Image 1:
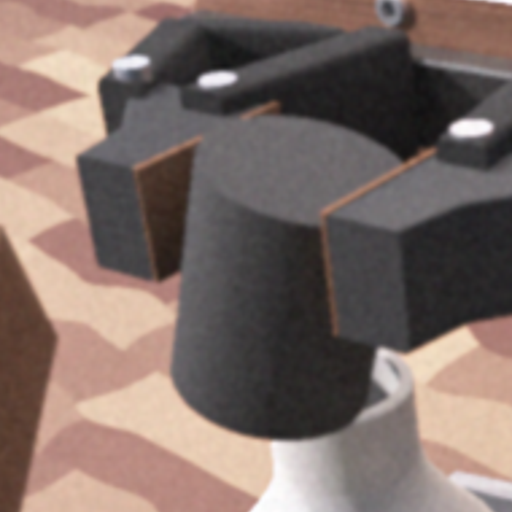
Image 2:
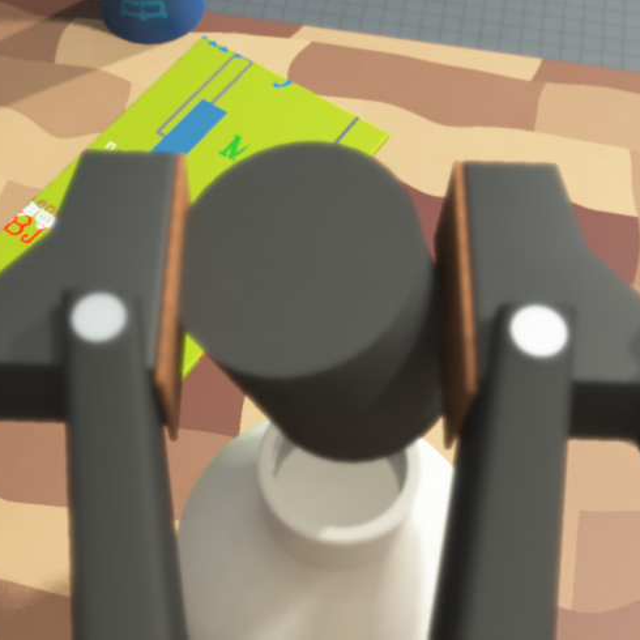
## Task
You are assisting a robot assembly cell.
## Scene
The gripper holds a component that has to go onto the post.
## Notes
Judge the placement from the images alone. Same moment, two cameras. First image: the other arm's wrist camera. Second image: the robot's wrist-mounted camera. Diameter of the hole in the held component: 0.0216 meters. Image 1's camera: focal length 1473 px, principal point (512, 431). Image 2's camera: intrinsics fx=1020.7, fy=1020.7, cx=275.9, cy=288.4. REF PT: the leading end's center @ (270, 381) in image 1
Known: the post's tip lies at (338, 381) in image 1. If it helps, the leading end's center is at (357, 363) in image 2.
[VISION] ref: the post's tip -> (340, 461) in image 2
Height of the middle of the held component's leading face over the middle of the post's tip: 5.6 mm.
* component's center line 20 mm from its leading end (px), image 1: (293, 246)
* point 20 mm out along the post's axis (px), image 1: (319, 247)
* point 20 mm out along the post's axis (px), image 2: (348, 389)
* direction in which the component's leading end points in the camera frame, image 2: [0.27, 0.41, 0.87]
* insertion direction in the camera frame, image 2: [0.01, 0.52, 0.85]
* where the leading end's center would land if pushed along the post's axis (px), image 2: (354, 383)
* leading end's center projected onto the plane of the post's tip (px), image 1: (276, 417)

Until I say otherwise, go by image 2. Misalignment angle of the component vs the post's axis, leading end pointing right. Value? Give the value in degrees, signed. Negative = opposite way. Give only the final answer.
14

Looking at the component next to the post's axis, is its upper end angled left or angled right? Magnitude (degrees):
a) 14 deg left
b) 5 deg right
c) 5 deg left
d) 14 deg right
a

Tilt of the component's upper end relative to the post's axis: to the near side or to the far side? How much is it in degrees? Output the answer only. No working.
9 deg to the near side

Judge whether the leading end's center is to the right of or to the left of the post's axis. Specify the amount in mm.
1 mm right

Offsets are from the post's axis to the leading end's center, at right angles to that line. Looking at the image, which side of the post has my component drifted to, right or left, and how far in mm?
Right, 1 mm

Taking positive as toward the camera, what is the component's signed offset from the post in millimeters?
-11 mm

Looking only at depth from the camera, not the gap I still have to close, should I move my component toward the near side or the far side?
Toward the near side.

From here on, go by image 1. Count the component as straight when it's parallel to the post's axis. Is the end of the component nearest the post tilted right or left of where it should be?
left

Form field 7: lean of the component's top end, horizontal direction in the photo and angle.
Right, 16°
